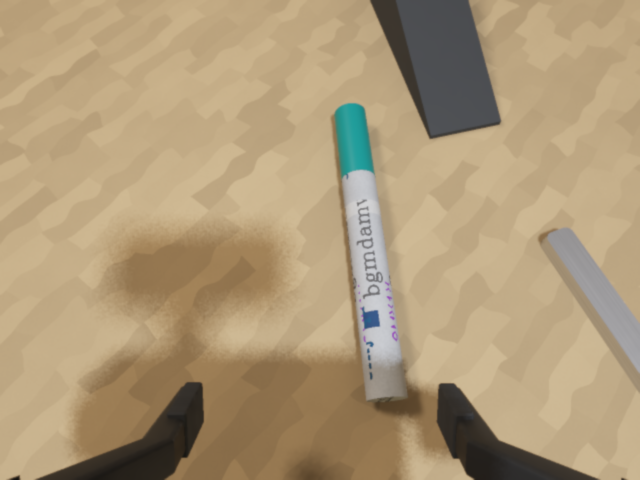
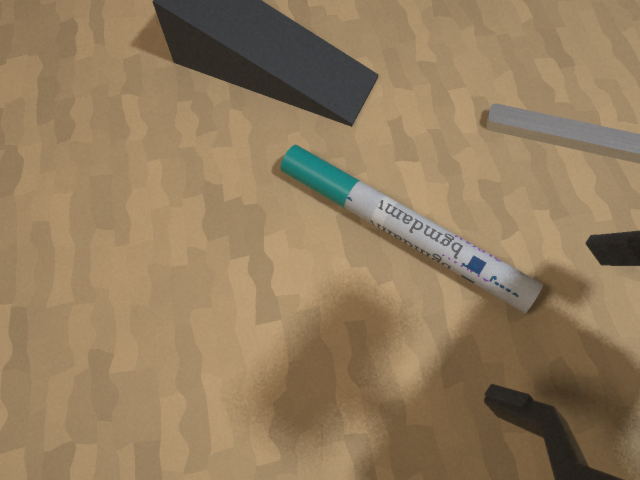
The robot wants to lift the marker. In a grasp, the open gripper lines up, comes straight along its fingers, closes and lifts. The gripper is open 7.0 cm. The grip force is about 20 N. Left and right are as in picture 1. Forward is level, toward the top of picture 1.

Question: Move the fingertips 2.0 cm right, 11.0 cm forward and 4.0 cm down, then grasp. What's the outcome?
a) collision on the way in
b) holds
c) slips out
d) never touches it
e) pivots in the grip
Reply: b
